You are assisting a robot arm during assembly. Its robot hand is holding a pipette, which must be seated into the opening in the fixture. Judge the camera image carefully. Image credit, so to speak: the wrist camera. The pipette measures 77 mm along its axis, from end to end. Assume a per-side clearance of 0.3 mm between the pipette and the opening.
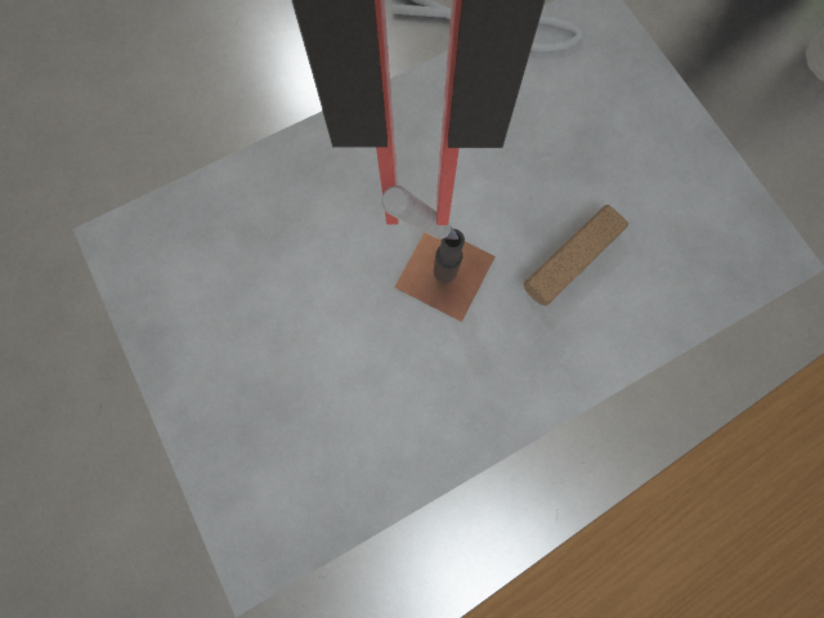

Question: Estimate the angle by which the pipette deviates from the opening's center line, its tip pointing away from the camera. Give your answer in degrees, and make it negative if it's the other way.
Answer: +16
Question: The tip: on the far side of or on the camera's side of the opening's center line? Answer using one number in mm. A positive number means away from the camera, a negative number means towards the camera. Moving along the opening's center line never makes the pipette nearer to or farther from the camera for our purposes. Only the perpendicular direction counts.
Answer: -7.1
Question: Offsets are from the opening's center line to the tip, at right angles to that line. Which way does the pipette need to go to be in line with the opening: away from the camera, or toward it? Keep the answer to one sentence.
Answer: It needs to go away from the camera.
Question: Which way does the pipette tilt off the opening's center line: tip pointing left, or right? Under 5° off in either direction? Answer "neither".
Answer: Right
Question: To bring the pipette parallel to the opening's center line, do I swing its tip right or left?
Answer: Left
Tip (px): (456, 238)
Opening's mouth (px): (453, 239)
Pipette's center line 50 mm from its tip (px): (422, 217)
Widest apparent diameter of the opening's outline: 17 px
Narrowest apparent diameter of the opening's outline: 16 px
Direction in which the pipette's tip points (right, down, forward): [0.34, -0.01, 0.94]
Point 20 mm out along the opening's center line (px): (456, 225)
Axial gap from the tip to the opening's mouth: 21.5 mm
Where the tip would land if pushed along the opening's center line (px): (452, 252)
